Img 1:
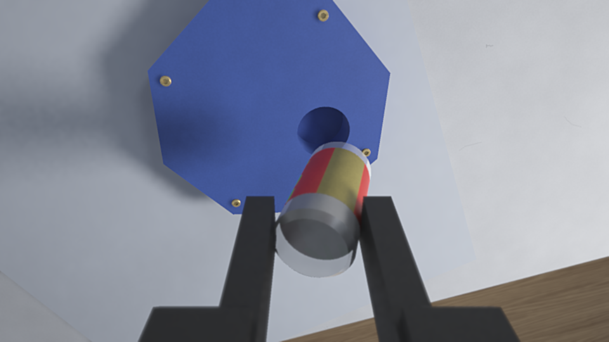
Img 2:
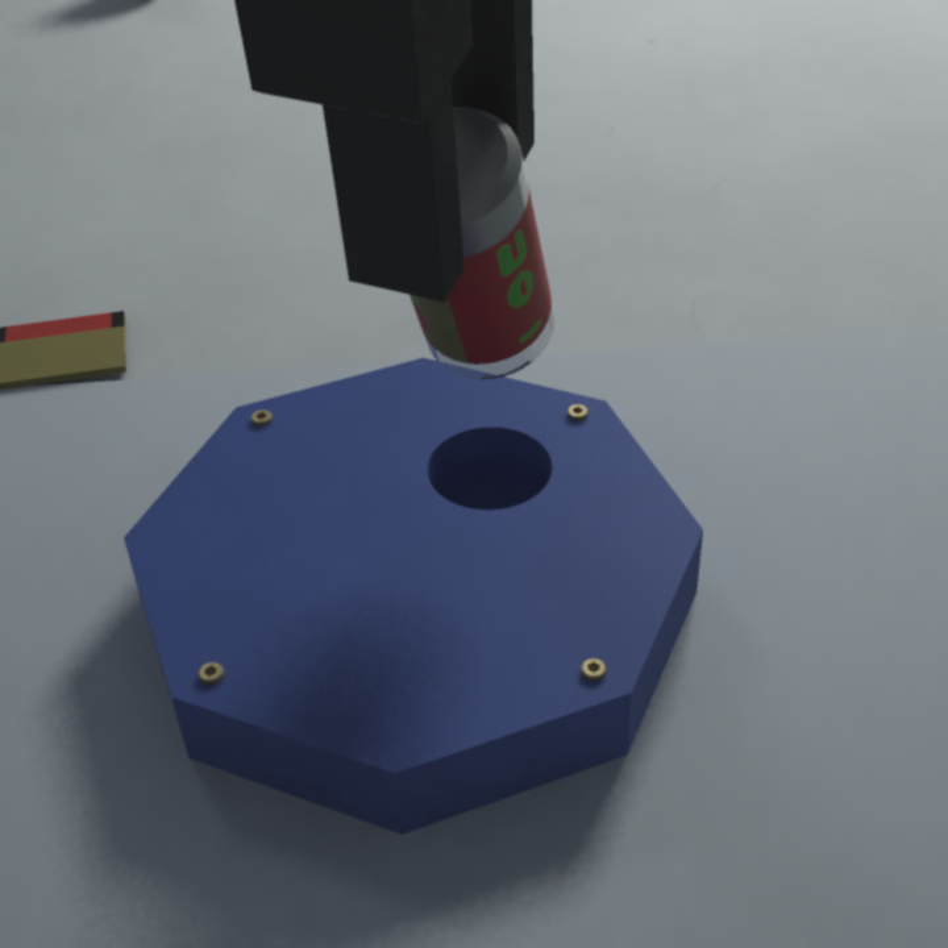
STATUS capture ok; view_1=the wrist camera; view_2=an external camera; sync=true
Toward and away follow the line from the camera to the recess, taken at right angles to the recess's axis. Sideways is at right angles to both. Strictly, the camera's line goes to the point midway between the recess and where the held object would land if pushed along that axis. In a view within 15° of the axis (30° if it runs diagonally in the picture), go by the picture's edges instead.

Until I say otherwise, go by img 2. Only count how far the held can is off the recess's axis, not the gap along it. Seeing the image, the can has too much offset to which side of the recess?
The right
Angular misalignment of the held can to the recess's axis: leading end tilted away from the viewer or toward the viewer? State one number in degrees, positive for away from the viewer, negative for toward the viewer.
20
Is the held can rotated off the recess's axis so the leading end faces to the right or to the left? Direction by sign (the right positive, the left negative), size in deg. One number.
8
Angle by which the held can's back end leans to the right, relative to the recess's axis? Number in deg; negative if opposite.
-8
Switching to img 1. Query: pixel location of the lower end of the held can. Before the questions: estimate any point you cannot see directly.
(339, 168)
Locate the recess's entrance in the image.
(323, 132)
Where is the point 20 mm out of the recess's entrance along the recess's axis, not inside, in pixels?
(331, 149)
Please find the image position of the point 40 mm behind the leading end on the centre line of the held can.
(318, 229)
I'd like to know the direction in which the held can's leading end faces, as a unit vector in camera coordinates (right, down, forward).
[0.25, -0.46, 0.85]
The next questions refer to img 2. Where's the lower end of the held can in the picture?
(491, 329)
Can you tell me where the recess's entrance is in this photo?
(489, 467)
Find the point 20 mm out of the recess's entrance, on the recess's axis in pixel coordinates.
(486, 390)
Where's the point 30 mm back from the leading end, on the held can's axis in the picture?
(464, 232)
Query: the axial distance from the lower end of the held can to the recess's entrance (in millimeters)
35.0 mm
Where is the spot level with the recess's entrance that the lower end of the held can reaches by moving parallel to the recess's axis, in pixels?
(495, 467)
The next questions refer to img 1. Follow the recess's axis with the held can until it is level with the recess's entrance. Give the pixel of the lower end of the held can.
(324, 134)
